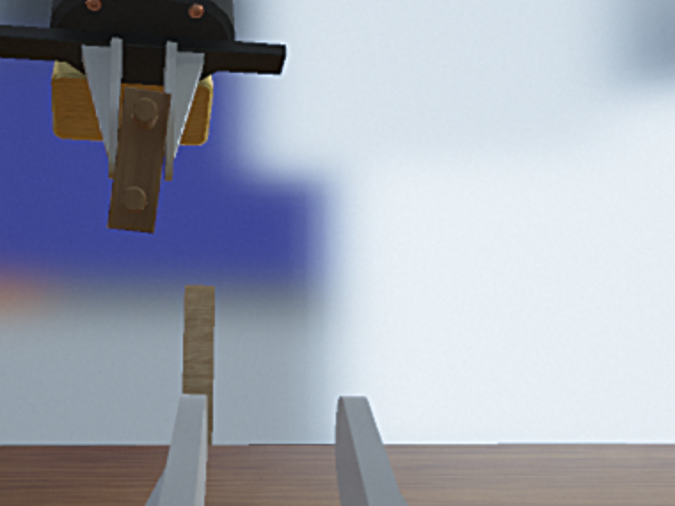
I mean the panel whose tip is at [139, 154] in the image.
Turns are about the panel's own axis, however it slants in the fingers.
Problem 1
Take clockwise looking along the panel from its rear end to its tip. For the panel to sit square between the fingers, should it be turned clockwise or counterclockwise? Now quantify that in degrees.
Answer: clockwise, 5°
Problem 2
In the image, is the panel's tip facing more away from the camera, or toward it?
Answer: toward
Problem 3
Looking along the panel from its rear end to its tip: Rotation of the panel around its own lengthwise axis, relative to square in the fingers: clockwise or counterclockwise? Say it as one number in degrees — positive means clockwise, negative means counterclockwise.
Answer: -5
